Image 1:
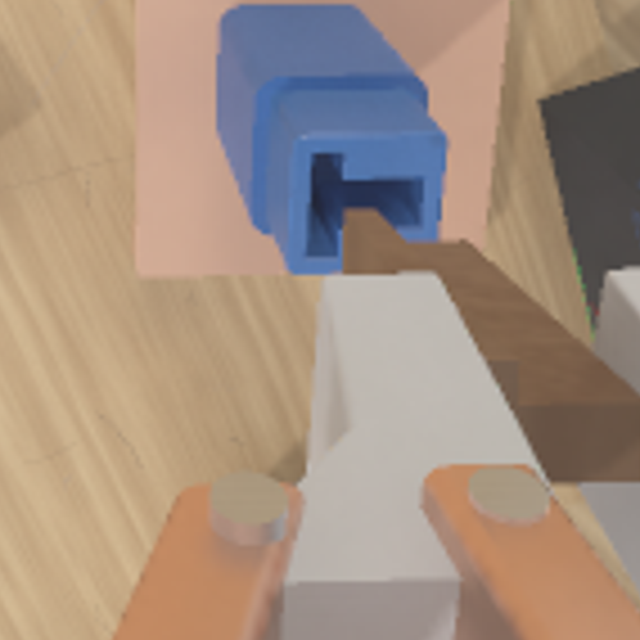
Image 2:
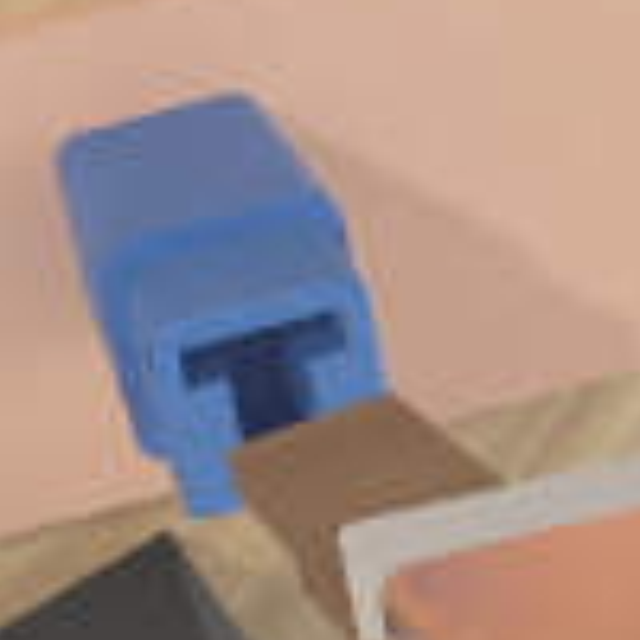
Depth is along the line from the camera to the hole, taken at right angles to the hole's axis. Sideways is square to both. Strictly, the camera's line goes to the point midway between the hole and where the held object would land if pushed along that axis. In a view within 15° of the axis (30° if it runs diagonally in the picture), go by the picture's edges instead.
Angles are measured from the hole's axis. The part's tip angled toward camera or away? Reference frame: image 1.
away
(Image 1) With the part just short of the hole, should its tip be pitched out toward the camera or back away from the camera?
Out toward the camera
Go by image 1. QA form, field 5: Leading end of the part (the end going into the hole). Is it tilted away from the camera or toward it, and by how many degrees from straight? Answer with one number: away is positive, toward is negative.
9°
